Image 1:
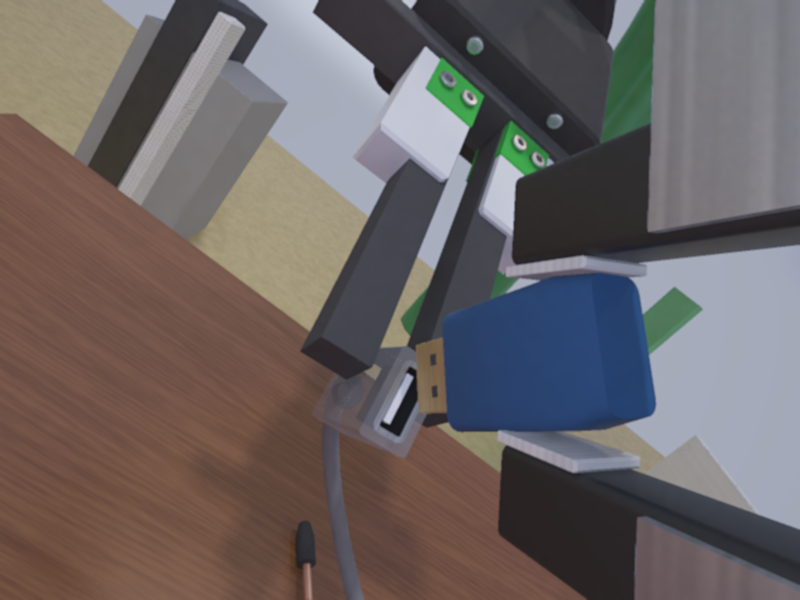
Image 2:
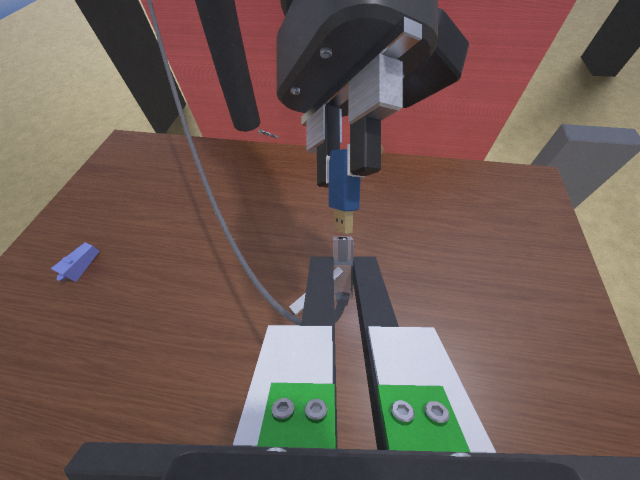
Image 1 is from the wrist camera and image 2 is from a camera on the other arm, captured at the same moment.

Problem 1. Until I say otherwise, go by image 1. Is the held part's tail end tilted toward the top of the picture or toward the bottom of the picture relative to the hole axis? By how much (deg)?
Up, 8°
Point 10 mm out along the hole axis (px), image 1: (430, 405)
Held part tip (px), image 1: (427, 378)
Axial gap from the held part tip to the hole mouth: 4 mm
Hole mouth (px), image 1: (404, 401)

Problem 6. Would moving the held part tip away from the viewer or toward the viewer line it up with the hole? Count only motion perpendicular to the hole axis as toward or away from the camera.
Toward

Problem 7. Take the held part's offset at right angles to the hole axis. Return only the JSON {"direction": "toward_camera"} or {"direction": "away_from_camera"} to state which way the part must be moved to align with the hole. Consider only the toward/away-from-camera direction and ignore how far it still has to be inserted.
{"direction": "toward_camera"}
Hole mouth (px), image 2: (342, 238)
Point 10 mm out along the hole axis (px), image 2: (342, 219)
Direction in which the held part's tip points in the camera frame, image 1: [-0.48, 0.23, 0.85]
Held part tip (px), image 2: (343, 231)

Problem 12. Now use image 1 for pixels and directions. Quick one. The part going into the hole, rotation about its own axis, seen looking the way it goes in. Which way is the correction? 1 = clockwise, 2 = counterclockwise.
1

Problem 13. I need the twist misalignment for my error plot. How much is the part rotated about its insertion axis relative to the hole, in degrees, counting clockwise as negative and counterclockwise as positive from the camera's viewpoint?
28°
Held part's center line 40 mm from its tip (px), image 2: (344, 151)
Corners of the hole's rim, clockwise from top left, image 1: (409, 365), (428, 377), (399, 437), (378, 425)
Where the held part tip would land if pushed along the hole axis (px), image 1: (416, 378)
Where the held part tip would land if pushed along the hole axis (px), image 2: (342, 239)
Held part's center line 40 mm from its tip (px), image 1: (618, 344)

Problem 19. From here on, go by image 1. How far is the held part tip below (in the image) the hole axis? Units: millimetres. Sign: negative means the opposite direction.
-4

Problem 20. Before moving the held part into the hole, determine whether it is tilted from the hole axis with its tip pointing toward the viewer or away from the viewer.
Toward
